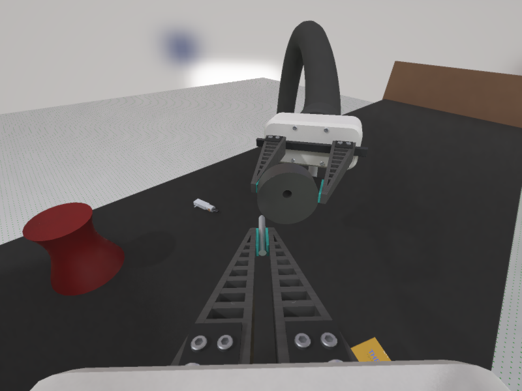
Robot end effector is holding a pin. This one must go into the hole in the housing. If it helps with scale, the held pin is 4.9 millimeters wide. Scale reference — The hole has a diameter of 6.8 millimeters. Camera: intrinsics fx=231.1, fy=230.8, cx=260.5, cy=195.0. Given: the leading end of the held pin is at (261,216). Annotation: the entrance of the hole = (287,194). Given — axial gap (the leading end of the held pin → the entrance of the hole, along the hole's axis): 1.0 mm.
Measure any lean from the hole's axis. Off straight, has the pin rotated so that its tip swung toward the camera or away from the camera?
Away from the camera

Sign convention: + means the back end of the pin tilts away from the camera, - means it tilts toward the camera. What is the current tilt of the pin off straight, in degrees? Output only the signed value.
-2

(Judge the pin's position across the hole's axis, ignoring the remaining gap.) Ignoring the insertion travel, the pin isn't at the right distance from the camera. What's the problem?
It's too far from the camera.

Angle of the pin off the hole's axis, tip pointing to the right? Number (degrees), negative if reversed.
0

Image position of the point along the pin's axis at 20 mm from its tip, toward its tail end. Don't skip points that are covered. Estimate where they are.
(262,232)

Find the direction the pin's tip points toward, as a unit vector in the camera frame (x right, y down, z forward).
[-0.01, -0.50, 0.87]

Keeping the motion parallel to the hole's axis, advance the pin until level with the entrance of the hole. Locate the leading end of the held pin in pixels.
(261,215)

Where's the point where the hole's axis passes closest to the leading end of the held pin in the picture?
(287,194)
